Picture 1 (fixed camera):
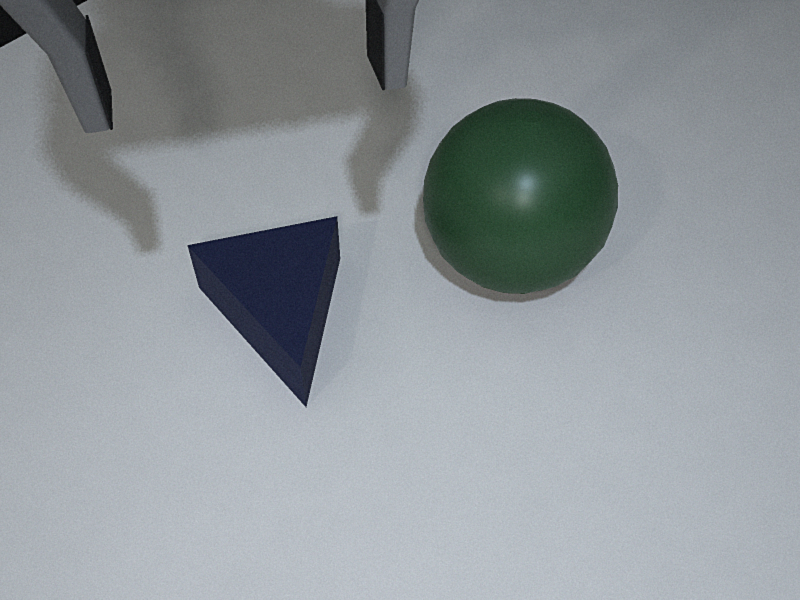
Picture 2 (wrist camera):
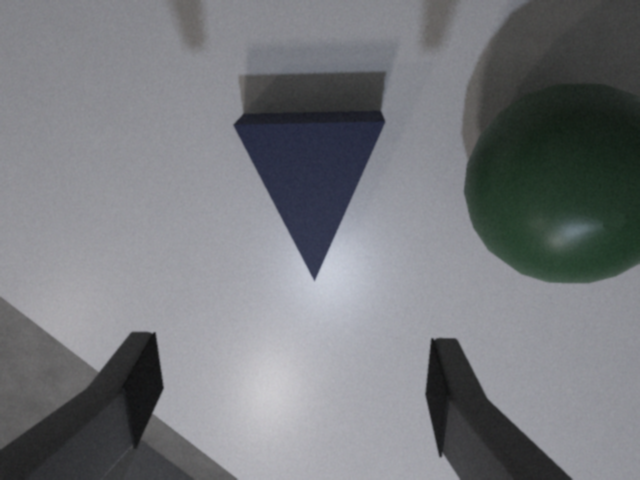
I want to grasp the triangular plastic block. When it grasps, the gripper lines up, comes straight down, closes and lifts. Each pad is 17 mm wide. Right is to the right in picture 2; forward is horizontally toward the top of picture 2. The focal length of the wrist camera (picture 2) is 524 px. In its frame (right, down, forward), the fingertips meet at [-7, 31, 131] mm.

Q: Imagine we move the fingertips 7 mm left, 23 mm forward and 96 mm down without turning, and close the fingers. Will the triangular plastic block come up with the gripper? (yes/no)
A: yes

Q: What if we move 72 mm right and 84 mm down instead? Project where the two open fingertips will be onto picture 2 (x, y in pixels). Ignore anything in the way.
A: [406, 233] and [578, 236]

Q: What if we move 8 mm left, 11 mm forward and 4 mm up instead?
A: [116, 332] and [401, 337]

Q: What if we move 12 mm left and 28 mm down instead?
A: [147, 303] and [371, 308]

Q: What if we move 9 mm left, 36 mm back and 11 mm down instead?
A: [155, 436] and [381, 442]
